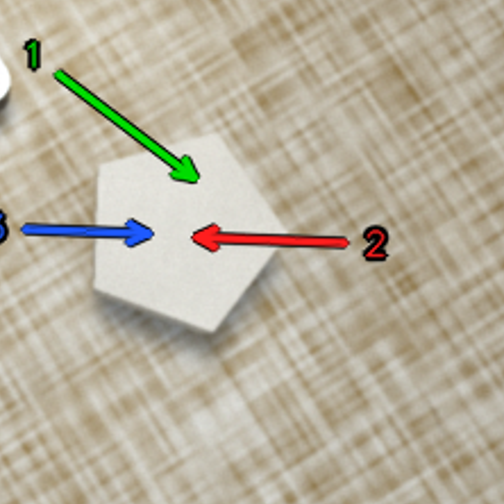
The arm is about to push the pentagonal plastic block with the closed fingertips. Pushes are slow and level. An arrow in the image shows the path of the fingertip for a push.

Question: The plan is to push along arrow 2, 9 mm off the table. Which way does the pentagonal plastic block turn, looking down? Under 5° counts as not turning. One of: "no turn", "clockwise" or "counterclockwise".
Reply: no turn
